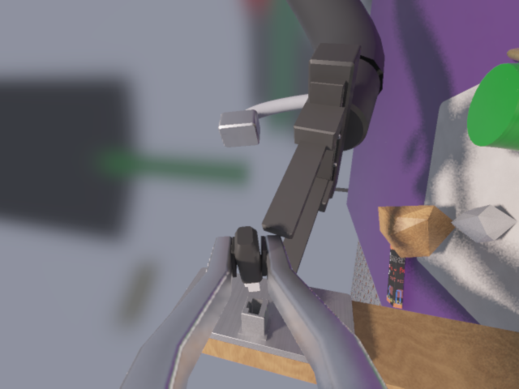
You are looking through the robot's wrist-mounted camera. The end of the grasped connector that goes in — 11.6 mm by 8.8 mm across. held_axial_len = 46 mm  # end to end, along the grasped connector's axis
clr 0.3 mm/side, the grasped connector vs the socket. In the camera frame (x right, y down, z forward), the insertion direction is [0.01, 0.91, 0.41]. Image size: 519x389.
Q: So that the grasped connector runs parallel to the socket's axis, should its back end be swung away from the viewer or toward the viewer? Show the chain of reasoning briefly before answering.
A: If it were straight, the grasped connector would be seen about 46° from end-on
It's seen about 29° from end-on
Its back end leans 46 - 29 = 17° toward the viewer, so its tip points away from the viewer
Answer: Away
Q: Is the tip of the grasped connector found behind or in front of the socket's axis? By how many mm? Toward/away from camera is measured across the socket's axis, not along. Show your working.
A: Tip at (254,282), socket at (255,306)
Gap along the axis ≈ 21.5 mm
Pushed straight in, it lands at (254,307)
Its miss has a component of 1.8 px toward the viewer
Scale that way ≈ 1.27 px/mm
Offset = 1.8 / 1.27 = 1.4 mm
Answer: 1.4 mm in front
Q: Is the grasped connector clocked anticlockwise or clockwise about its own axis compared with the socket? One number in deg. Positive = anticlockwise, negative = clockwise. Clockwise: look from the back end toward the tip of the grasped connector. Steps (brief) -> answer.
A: Across its tip, its midline runs from (247,283) to (261,281)
Matched to the socket, that would run from (247,281) to (261,283)
So it's rolled about 17° anticlockwise
Answer: 17
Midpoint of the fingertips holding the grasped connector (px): (248,248)
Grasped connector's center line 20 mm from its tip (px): (250,264)
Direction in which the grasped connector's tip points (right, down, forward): [0.10, 0.75, 0.66]
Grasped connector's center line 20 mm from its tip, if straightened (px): (253,256)
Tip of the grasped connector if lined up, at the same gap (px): (255,280)
